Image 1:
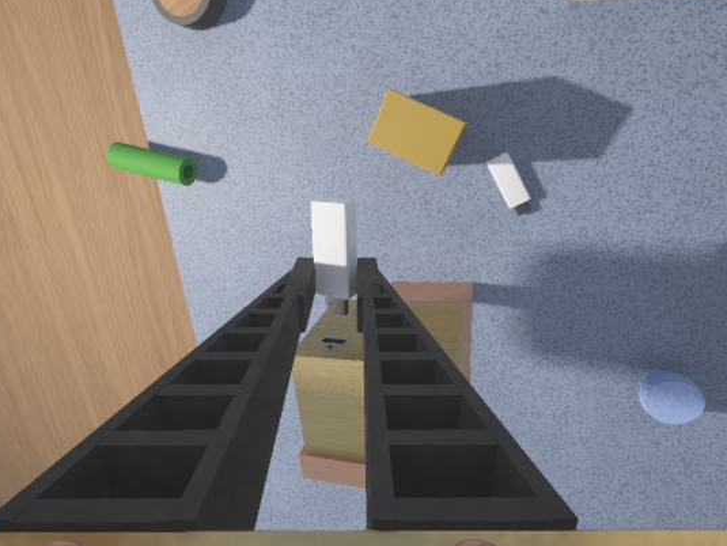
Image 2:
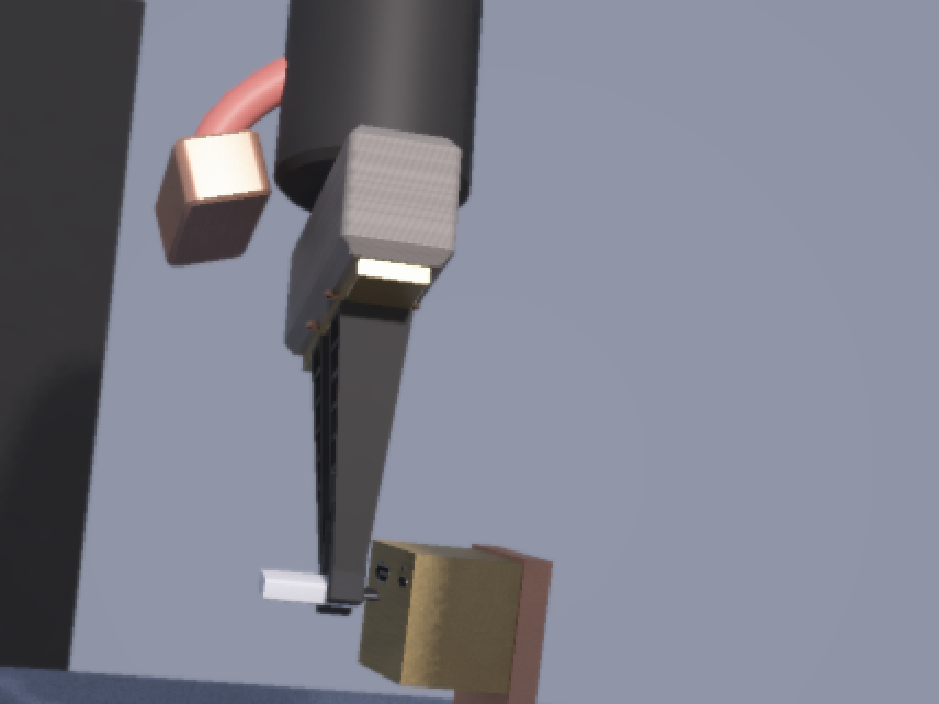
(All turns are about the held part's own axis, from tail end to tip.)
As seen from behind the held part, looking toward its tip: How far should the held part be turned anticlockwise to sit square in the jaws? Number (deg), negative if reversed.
26

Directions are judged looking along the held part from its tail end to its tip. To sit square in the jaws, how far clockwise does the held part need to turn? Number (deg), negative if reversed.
-26

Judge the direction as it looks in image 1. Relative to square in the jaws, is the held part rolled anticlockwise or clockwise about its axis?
clockwise
